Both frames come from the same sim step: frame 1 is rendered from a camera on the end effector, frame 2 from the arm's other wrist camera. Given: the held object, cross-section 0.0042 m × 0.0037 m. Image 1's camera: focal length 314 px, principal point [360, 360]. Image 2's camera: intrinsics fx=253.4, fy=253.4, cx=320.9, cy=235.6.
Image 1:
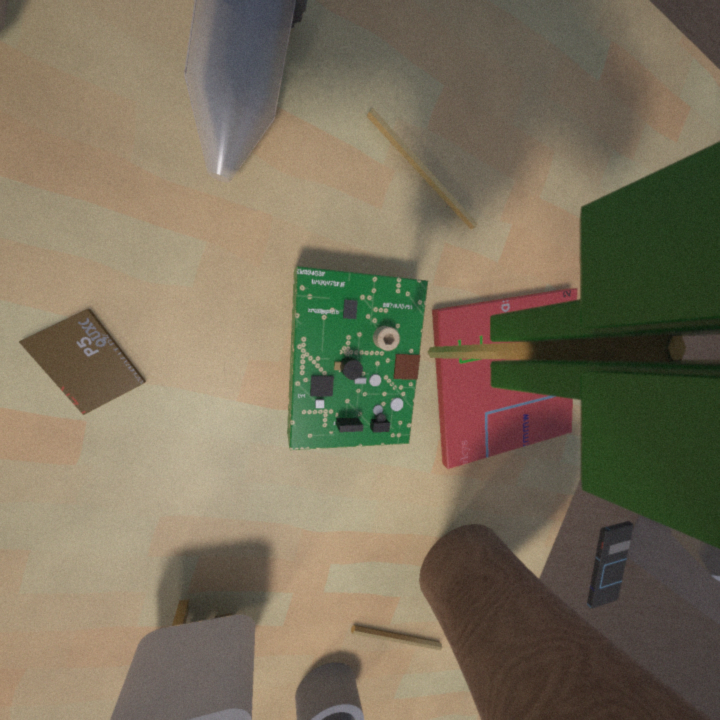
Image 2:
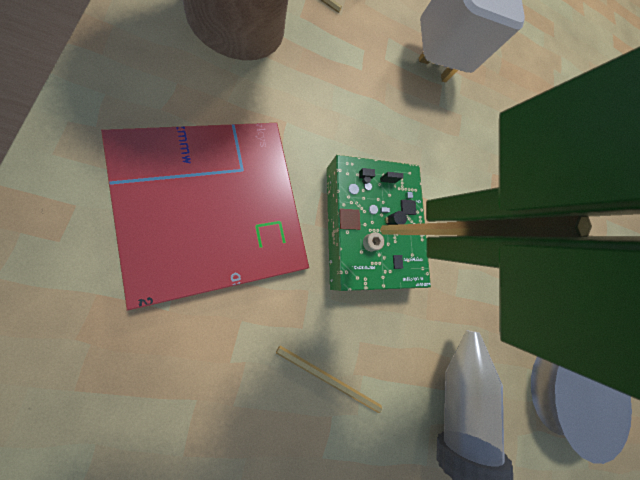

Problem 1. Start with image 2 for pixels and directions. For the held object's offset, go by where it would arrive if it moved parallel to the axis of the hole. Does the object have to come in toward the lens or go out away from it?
out
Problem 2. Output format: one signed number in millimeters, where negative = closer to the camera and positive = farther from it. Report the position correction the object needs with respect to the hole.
6.9
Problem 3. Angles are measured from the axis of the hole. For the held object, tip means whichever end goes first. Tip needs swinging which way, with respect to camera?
Toward the camera.
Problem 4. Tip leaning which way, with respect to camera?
Away from the camera.
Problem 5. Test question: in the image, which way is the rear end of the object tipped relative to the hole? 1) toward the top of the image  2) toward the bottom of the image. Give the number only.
2
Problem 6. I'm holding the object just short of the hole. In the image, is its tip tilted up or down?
Up
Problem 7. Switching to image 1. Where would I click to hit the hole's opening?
[389, 339]
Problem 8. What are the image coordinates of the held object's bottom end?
[432, 352]
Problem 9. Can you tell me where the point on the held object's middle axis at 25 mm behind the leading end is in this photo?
[482, 351]
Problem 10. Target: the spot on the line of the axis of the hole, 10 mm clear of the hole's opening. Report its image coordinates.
[399, 342]
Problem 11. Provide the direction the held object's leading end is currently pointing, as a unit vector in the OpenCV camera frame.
[-0.28, -0.01, 0.96]
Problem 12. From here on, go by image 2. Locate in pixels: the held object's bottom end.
[384, 229]
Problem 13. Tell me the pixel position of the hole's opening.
[376, 240]
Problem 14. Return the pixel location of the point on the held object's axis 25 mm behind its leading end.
[424, 229]
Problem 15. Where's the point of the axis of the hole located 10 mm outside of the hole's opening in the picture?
[387, 237]
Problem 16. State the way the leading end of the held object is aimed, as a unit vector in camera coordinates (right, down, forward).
[-0.28, -0.01, 0.96]
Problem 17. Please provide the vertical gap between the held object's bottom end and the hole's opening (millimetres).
20.7 mm
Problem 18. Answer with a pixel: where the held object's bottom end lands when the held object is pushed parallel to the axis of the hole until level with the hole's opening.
[362, 238]
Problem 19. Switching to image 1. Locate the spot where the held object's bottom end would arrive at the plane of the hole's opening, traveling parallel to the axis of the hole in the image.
[406, 343]
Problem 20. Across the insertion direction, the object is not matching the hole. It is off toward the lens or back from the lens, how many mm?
Back from the lens, 7.7 mm.
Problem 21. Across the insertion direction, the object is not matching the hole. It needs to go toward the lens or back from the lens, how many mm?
Toward the lens, 7.7 mm.
